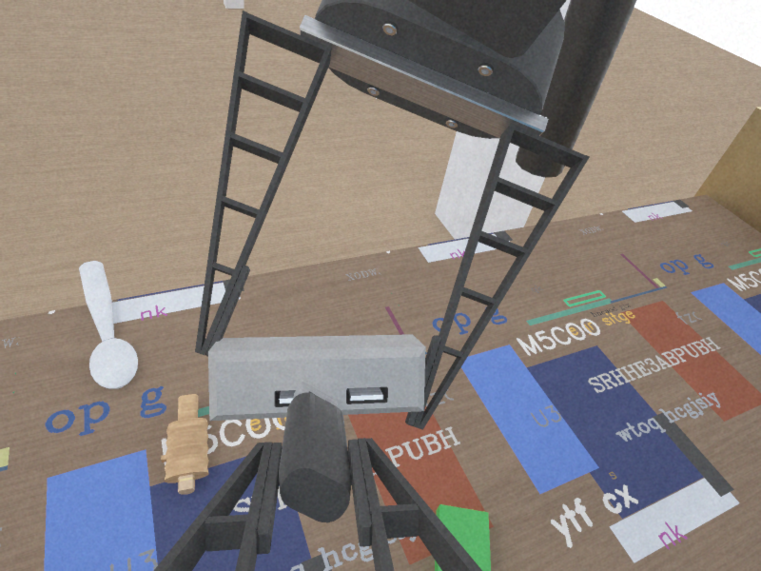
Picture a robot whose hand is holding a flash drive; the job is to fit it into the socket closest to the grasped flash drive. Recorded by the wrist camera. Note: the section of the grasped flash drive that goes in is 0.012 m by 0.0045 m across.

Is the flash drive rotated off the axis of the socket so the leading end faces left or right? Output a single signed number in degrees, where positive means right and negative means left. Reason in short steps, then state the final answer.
Leading end at [315, 397]
30 mm back along its center line: [315, 448]
If it were straight, that would be at [319, 440]
The difference has a component of 3.6 px left
At about 4.43 px/mm, that's 3.6 / 4.43 = 0.8 mm
Its tail end leans asin(0.8 / 30) = 2° that way, so its leading end points right
Answer: 2
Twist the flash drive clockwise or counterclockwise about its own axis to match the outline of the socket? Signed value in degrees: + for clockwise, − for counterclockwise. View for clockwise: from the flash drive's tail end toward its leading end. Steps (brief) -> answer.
Across its leading end, its midline runs from [297, 387] to [333, 406]
Matched to the socket, that would run from [294, 397] to [336, 396]
So it's rolled about 32° clockwise
Answer: -32
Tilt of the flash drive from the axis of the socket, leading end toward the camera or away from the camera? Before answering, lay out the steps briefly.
Leading end at [315, 397]
30 mm back along its center line: [315, 448]
If it were straight, that would be at [319, 440]
The difference has a component of 7.4 px away from the camera
At about 4.2 px/mm, that's 7.4 / 4.2 = 1.8 mm
Its tail end leans asin(1.8 / 30) = 3° that way, so its leading end points toward the camera
Answer: toward
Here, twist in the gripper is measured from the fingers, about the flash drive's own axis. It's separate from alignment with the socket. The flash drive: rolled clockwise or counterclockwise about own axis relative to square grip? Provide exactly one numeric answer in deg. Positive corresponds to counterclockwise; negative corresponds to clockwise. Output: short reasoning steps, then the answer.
Across its leading end, its midline runs from [297, 387] to [333, 406]
Square in the fingers, that would run from [294, 397] to [336, 396]
So it's rolled about 32° clockwise
Answer: -32
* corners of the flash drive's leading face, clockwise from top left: [301, 380], [337, 400], [329, 413], [293, 393]
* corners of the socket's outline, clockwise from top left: [274, 390], [318, 389], [317, 405], [274, 407]
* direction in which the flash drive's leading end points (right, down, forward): [-0.14, -0.16, 0.98]
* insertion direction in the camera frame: [-0.17, -0.10, 0.98]
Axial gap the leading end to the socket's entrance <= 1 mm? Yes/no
yes
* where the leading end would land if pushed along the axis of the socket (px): [315, 396]
